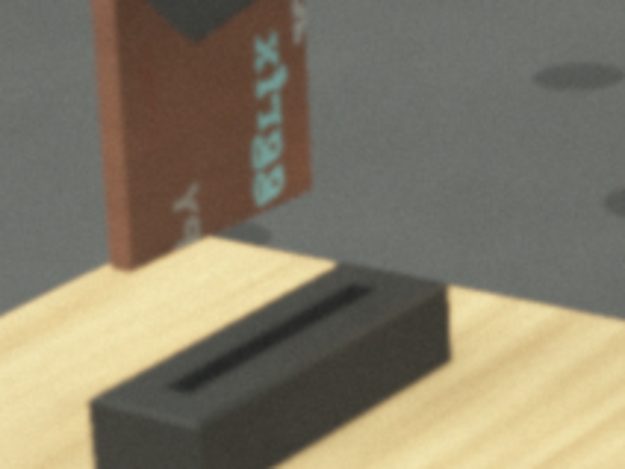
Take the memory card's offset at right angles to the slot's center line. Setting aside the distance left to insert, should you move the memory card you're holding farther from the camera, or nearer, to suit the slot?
Nearer
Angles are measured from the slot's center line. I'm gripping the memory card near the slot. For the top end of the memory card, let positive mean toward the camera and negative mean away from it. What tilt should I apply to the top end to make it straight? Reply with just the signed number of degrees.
3
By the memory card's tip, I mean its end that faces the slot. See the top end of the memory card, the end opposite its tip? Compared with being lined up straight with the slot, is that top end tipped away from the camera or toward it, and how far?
Away from the camera, 3 degrees.
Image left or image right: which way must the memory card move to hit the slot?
Image right
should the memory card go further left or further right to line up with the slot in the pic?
further right
